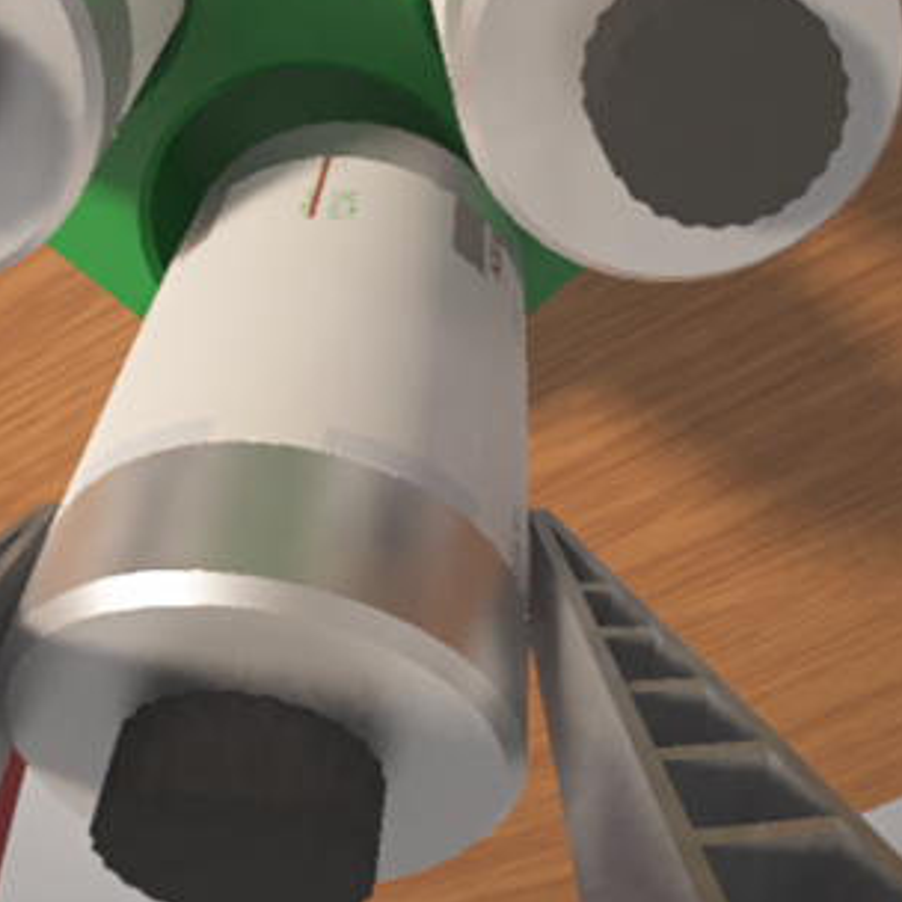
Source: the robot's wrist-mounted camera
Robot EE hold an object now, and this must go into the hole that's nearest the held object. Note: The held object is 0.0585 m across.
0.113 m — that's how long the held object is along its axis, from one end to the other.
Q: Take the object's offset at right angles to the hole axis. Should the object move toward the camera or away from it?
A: toward

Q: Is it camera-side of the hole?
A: No.

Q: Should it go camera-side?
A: Yes.

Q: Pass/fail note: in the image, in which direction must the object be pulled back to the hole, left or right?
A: Left

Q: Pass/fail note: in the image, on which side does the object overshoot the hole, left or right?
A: Right

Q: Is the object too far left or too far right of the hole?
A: right

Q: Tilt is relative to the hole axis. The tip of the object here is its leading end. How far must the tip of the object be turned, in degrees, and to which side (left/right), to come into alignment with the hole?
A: 6 degrees, left

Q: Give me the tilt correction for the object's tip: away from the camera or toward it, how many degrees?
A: Away from the camera, 3°
